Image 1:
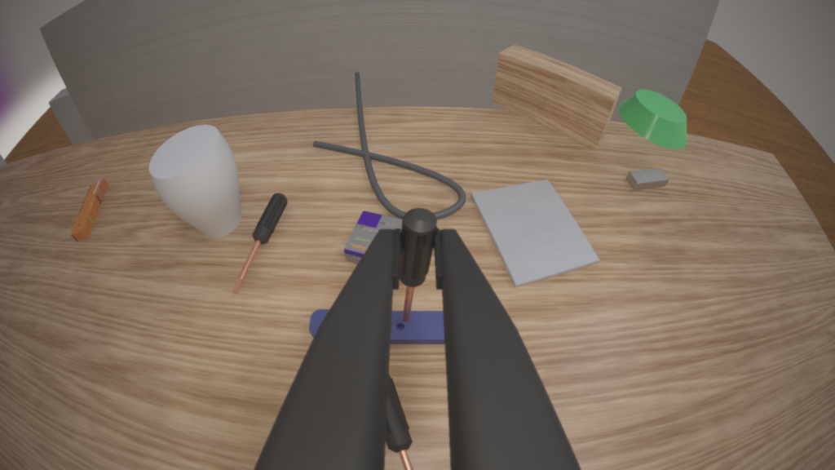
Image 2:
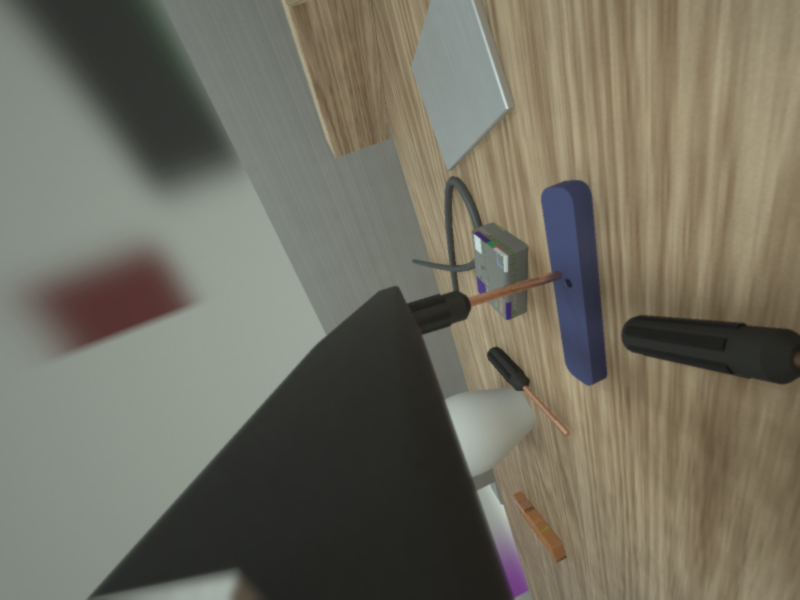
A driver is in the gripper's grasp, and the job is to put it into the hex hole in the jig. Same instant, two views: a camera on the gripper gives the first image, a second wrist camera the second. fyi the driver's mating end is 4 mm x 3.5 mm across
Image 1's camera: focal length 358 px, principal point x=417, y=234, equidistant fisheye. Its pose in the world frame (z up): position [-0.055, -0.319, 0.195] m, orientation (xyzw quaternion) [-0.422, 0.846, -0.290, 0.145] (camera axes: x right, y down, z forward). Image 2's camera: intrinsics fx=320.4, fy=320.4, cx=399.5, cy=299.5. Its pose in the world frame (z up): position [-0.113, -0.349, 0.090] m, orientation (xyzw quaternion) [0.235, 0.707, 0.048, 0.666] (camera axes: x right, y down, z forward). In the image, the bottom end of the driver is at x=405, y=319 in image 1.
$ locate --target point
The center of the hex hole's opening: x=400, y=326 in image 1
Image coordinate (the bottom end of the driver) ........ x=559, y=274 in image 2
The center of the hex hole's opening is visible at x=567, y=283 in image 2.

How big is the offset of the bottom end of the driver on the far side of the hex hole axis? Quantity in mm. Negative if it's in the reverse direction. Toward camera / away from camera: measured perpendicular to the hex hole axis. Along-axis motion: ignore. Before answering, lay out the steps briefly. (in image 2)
Image 2: tip at x=559, y=274, hex hole at x=567, y=283
Image 1: tip at x=405, y=319, hex hole at x=400, y=326
Let g be the gap along the axis, d the offset away from image 2's camera, and s the offset downward in image 2
s ≈ -4.7 mm
In image 2 it looks 1.4 mm out along the axis: 0.84 g + 0.54 d + 0.01 s = 1.4
In image 1 it looks 3.7 mm out along the axis: 0.4 g + 0.84 d - 0.37 s = 3.7
Solving: g = 0.3 mm, d = 2.2 mm
So: 2.2
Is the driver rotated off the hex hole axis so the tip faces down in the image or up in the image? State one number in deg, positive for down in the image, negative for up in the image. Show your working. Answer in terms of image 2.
Tip at x=559, y=274
50 mm back along its center line: x=449, y=308
If it were straight, that would be at x=454, y=320
The difference has a component of 12.5 px up in the image
At about 2.44 px/mm, that's 12.5 / 2.44 = 5.1 mm
Its rear end leans asin(5.1 / 50) = 6° that way, so its tip points down in the image
So: 6
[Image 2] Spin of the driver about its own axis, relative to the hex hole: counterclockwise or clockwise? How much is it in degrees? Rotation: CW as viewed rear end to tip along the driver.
Hard to tell from this view: somewhere between 16° clockwise and 20° counterclockwise. A closer look or another angle would help.
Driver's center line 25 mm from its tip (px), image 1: x=409, y=297
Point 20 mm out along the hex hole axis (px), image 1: x=398, y=311
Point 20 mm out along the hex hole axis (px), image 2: x=526, y=301
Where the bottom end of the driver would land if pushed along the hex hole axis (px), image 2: x=559, y=274
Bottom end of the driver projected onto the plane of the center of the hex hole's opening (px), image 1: x=405, y=319
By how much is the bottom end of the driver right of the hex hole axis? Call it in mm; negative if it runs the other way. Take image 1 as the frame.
3.4
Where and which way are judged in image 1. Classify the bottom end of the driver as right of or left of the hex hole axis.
Right
